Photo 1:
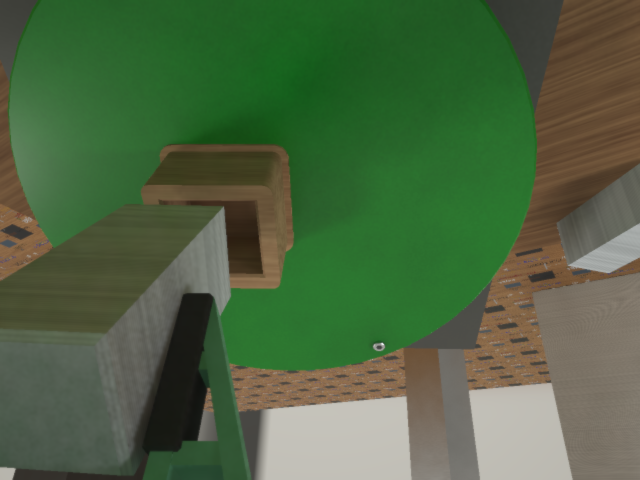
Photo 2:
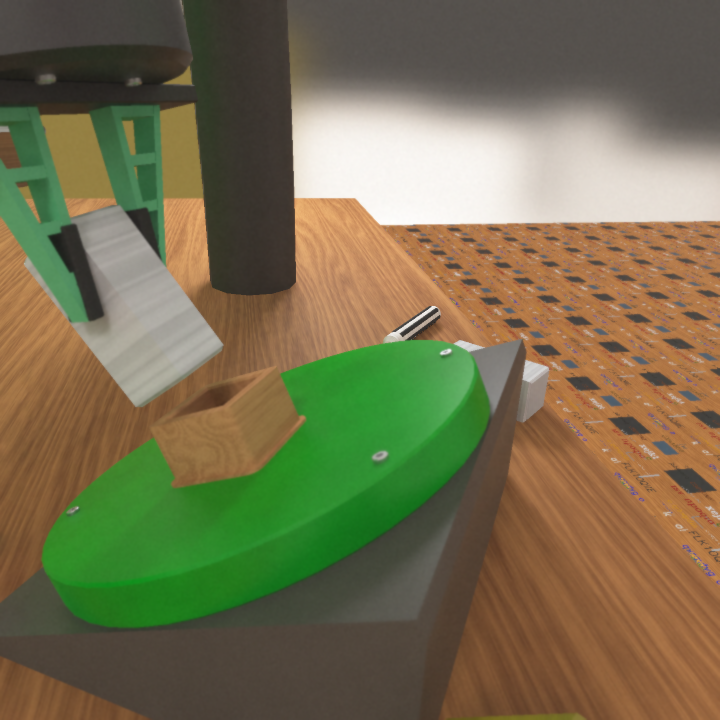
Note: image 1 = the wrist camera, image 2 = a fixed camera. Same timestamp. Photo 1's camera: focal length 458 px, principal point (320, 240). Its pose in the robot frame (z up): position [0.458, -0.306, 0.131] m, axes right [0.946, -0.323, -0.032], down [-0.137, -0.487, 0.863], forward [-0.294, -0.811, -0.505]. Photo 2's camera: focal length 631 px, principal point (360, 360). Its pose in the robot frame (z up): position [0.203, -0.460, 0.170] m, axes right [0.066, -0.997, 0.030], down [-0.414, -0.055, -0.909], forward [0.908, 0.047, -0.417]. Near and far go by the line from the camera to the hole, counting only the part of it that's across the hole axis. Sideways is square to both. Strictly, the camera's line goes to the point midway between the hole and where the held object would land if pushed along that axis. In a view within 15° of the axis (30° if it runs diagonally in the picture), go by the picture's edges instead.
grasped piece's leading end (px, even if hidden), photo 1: (181, 249)
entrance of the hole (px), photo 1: (214, 240)
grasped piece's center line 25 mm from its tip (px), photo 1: (138, 295)
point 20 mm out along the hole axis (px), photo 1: (195, 287)
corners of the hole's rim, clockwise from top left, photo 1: (161, 201), (254, 202), (262, 275), (179, 274)
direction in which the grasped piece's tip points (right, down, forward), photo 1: [0.08, -0.36, 0.93]
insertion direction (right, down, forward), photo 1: [0.04, -0.57, 0.82]
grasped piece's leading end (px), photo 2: (182, 378)
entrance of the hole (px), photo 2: (214, 395)
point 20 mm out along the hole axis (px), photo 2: (189, 343)
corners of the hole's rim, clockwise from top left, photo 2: (165, 419), (207, 388), (261, 373), (222, 404)
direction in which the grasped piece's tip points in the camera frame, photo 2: [0.57, 0.81, 0.16]
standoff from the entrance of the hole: 10.3 mm
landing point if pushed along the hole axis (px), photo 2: (196, 405)
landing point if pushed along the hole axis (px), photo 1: (192, 227)
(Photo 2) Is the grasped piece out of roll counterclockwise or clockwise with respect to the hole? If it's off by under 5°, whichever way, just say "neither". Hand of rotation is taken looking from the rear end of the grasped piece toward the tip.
neither
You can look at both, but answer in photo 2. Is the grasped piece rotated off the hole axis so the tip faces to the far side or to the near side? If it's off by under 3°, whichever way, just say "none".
near side
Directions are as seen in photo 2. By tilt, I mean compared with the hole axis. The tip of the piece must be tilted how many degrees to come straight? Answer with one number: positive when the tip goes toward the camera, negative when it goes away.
-8°
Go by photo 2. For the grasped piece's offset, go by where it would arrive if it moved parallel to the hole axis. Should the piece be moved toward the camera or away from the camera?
away from the camera
